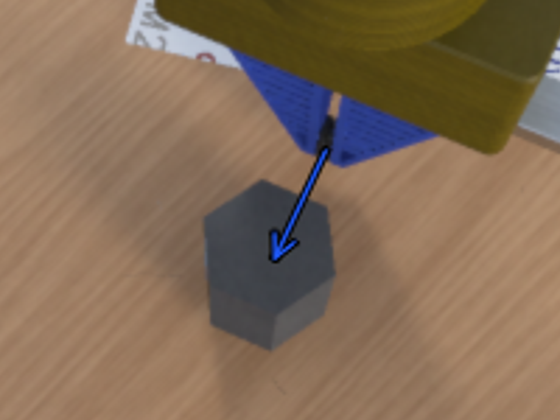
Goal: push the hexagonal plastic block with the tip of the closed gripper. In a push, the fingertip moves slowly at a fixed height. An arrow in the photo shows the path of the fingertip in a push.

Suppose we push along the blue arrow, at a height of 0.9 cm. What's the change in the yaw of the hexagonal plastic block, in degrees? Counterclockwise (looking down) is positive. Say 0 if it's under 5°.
0
